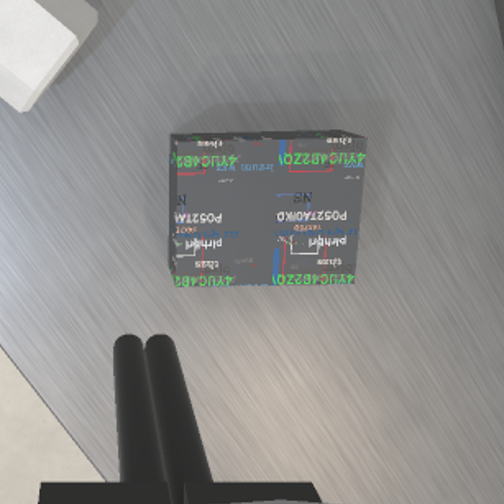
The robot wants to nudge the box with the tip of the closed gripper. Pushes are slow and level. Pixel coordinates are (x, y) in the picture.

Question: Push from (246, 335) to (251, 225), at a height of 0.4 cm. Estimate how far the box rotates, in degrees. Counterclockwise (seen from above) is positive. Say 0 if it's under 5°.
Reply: 0

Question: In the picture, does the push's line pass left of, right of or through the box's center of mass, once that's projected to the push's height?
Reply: Through it

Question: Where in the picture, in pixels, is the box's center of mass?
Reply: (259, 207)

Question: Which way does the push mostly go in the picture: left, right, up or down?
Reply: up
